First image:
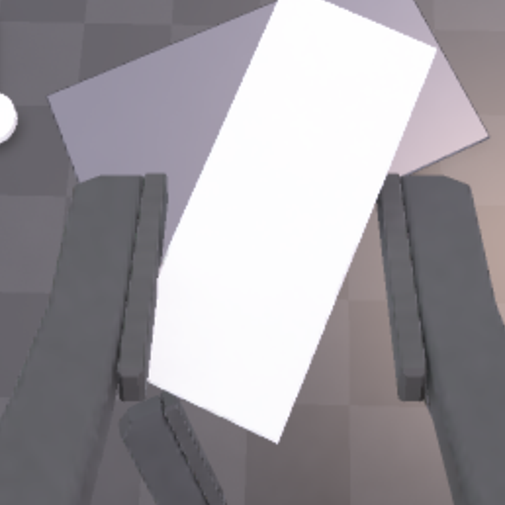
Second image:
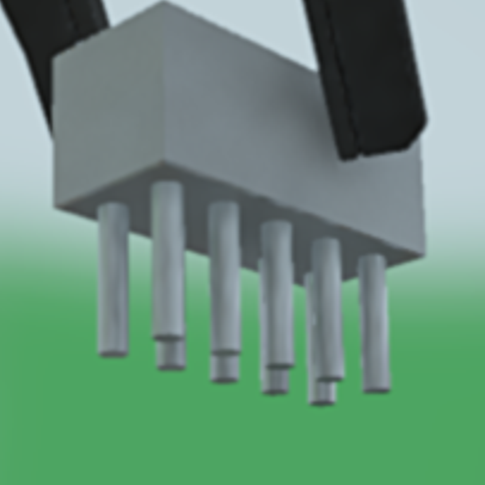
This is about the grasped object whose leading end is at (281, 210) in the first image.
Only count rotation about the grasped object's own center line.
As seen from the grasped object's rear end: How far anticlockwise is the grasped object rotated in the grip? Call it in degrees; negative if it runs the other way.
-23.7
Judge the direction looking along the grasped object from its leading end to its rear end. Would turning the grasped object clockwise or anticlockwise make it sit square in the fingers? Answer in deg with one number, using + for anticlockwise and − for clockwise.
-23.7
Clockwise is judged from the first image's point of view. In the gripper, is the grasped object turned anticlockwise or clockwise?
Clockwise
